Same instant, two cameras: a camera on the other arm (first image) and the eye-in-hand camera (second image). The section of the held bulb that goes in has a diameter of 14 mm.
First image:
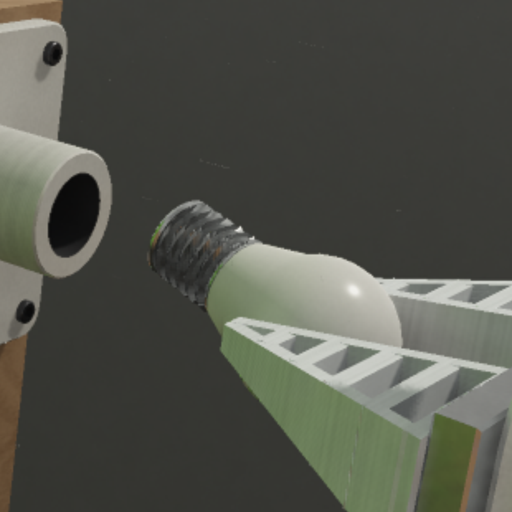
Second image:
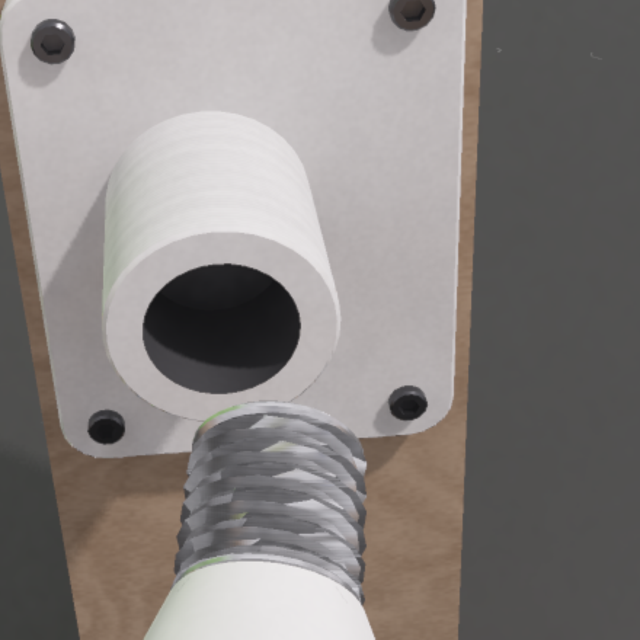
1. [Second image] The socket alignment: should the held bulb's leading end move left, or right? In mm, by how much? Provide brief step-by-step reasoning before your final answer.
Leading end at (277, 450), socket at (221, 330)
Gap along the axis ≈ 17.8 mm
Pushed straight in, it lands at (257, 321)
Its miss has a component of 37.4 px right
Scale that way ≈ 11.06 px/mm
Offset = 37.4 / 11.06 = 3.4 mm
Final answer: 3.4 mm left
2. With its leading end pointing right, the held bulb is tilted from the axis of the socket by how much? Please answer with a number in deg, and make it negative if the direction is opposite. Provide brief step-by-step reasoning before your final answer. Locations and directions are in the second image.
Leading end at (277, 450)
10 mm back along its center line: (269, 563)
If it were straight, that would be at (291, 541)
The difference has a component of 24.6 px left
At about 13.84 px/mm, that's 24.6 / 13.84 = 1.8 mm
Its back end leans asin(1.8 / 10) = 10° that way, so its leading end points right
Final answer: 10
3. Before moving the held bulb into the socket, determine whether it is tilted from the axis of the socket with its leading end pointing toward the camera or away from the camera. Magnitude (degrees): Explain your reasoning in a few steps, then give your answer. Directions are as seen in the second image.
If it were straight, the held bulb would be seen about 41° from end-on
It's seen about 55° from end-on
Its back end leans 55 - 41 = 14° away from the camera, so its leading end points toward the camera
Final answer: 14° toward
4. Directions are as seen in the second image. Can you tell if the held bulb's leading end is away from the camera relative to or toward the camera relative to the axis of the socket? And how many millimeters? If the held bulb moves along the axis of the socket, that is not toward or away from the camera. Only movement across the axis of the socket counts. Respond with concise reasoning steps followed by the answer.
The second image: leading end at (277, 450), socket at (221, 330)
The first image: leading end at (177, 236), socket at (74, 215)
Let g be the gap along the axis, d the offset away from the second image's camera, and s the offset to the right in the second image
s ≈ 3.4 mm
In the second image it looks 9.8 mm out along the axis: 0.58 g + 0.82 d - 0.02 s = 9.8
In the first image it looks 16.6 mm out along the axis: 0.84 g + 0.21 d + 0.5 s = 16.6
Solving: g = 17.9 mm, d = -0.6 mm
Final answer: 0.6 mm toward
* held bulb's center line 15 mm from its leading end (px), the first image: (244, 286)
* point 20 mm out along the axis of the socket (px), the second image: (237, 479)
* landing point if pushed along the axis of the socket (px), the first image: (86, 207)
